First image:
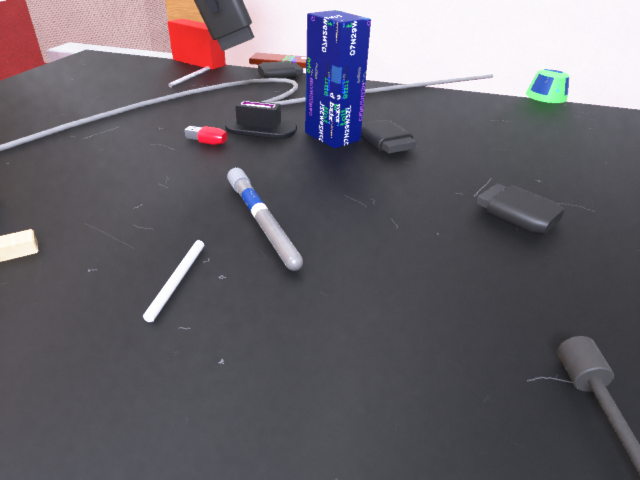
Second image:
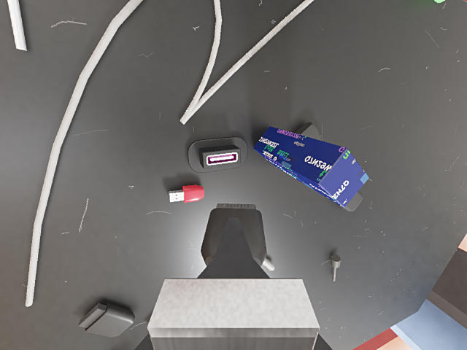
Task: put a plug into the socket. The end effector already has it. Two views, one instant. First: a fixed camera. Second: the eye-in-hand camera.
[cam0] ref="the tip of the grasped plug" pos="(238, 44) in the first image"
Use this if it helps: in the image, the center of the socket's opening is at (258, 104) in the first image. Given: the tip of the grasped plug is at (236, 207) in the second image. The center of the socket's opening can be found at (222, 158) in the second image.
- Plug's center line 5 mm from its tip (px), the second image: (235, 212)
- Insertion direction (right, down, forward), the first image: [-0.03, 0.81, 0.58]
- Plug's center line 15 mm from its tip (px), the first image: (228, 22)

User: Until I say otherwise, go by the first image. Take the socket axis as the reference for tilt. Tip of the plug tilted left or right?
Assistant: Right

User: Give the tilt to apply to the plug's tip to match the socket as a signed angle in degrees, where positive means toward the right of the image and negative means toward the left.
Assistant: -23°

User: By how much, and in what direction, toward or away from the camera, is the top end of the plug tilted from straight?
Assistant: 6° away from the camera

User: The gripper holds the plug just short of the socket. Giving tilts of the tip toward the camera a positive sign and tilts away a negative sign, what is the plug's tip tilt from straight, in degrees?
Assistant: +6°

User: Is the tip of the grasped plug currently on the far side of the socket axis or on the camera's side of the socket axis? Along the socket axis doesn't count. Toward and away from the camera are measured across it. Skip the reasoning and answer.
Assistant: Camera's side

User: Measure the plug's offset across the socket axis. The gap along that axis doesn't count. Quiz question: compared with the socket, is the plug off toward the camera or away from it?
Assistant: Toward it
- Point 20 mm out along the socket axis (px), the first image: (257, 78)
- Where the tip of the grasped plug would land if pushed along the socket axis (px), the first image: (242, 111)
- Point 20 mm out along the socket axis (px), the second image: (230, 166)

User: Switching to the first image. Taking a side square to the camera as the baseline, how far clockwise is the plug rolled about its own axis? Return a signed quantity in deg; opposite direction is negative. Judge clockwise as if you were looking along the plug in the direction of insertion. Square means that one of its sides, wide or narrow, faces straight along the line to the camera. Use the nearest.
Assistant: 24
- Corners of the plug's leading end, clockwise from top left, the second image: (216, 203), (255, 204), (255, 211), (217, 210)
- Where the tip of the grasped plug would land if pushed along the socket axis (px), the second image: (215, 178)

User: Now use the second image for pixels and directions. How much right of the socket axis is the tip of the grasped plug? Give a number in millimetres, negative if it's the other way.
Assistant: -6.6

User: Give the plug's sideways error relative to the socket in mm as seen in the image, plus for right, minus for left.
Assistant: -6.6 mm
